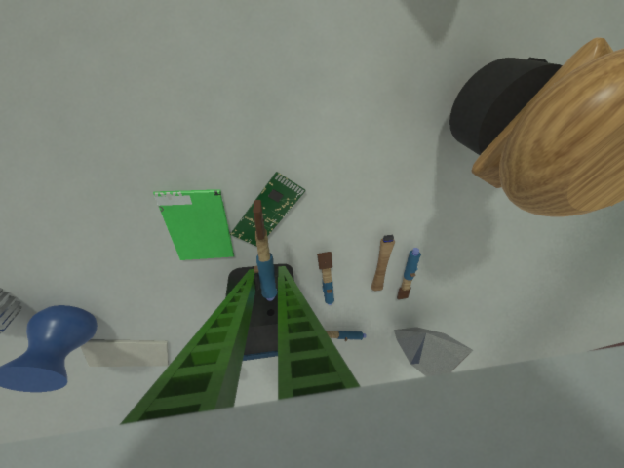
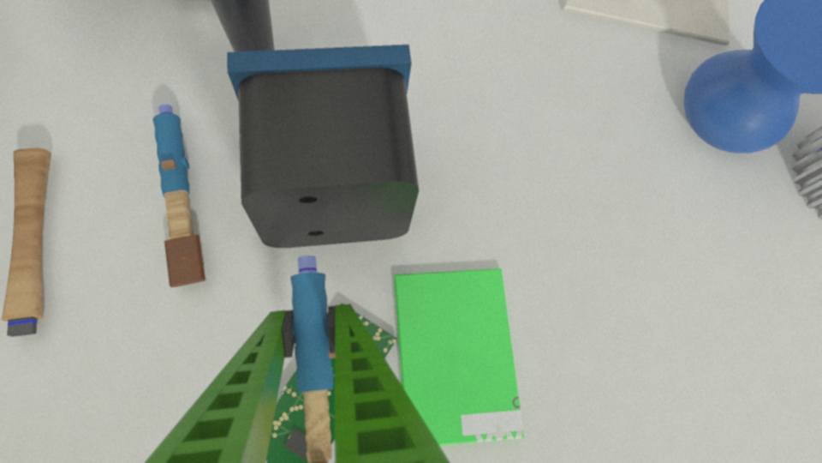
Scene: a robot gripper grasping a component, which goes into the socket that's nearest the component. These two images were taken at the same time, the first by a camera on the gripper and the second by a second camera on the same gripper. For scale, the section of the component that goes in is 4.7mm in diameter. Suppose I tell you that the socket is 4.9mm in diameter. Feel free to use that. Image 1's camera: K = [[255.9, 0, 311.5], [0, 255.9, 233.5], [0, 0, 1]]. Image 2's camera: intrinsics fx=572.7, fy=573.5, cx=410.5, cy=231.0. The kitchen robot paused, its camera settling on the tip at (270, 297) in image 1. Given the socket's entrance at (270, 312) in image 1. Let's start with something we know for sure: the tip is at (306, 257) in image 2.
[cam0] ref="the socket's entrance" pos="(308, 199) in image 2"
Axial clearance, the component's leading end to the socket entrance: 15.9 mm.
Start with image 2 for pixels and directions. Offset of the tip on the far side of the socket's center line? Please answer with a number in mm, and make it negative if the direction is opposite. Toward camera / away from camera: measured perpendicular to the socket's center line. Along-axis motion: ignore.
-0.4

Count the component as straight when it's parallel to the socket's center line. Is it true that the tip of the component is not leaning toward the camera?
No

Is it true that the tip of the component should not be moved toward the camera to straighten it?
Yes
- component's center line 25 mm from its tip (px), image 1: (266, 267)
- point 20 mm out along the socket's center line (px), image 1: (267, 293)
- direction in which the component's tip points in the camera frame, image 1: [-0.01, 0.79, 0.61]
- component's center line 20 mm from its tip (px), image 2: (311, 336)
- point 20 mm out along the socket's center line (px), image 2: (312, 273)
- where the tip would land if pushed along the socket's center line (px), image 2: (303, 199)
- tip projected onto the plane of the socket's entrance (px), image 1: (272, 312)
